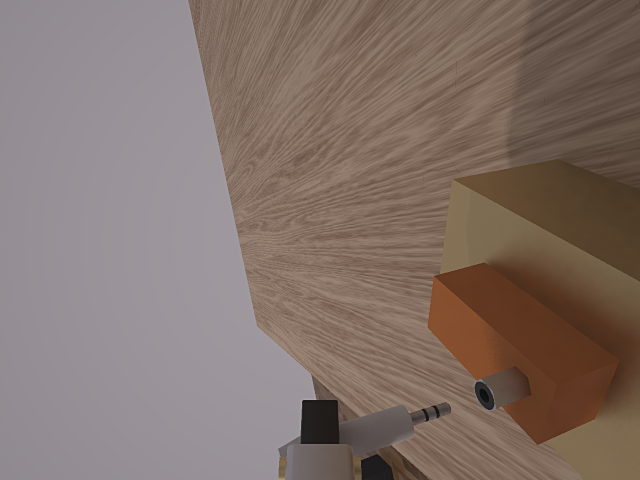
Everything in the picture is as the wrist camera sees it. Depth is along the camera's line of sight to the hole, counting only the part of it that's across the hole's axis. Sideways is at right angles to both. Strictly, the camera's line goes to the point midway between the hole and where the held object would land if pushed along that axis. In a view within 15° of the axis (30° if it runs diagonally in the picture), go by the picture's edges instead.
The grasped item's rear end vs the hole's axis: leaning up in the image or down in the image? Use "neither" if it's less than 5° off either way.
neither
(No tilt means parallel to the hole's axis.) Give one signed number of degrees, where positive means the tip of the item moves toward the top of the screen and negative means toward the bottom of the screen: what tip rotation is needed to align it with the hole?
3
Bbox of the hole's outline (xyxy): [479, 388, 489, 402]
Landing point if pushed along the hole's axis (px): (482, 394)
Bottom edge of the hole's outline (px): (487, 402)
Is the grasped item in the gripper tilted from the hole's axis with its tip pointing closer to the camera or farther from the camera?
Closer
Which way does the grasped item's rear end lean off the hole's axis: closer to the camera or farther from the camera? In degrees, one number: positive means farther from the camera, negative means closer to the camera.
2
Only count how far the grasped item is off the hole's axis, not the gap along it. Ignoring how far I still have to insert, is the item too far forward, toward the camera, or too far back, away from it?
It's too far back.
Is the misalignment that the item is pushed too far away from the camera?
Yes
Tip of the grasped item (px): (448, 407)
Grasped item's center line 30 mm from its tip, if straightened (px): (357, 442)
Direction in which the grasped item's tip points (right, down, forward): [0.95, -0.18, 0.26]
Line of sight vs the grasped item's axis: 65°
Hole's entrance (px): (484, 395)
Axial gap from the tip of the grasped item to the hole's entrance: 12.0 mm
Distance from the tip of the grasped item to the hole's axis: 1.0 mm
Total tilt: 4°
